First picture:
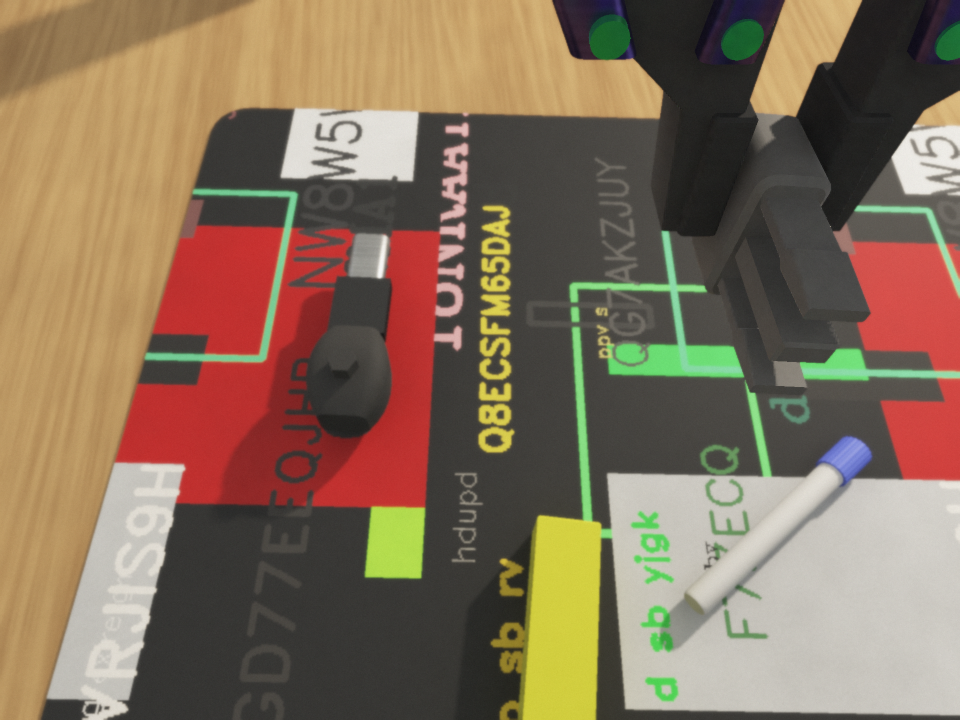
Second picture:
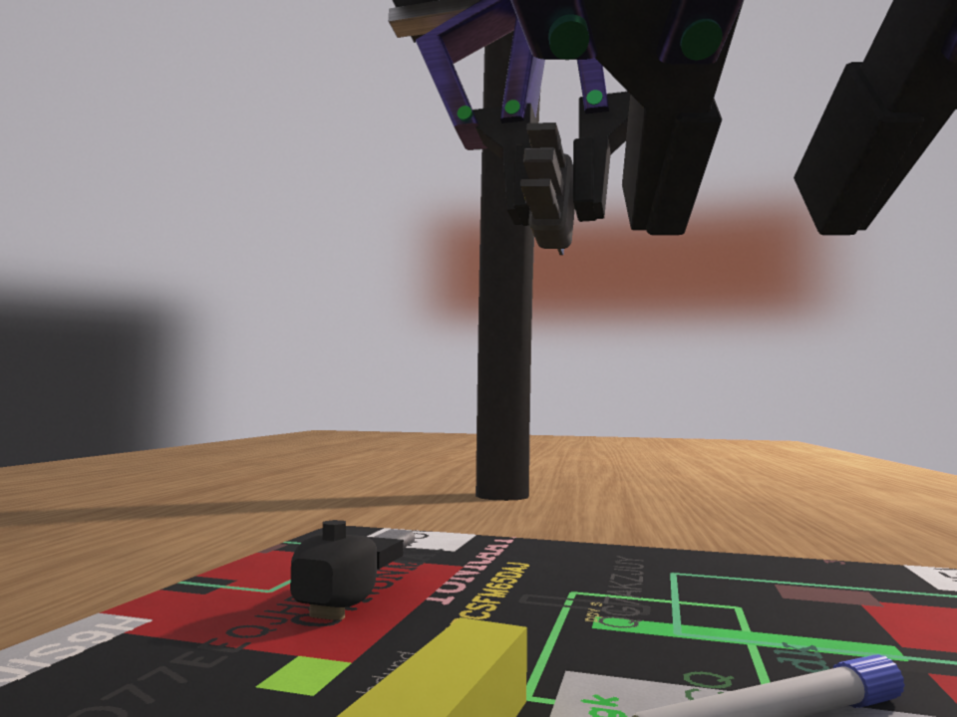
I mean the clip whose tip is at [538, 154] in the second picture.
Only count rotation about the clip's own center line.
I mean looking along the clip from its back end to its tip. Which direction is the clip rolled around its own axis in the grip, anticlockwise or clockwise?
Anticlockwise

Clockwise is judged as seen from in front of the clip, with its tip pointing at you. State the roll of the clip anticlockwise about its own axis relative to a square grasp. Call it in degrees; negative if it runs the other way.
-5

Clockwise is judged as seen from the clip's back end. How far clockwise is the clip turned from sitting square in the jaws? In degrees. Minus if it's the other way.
-5

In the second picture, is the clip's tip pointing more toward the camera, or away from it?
Toward
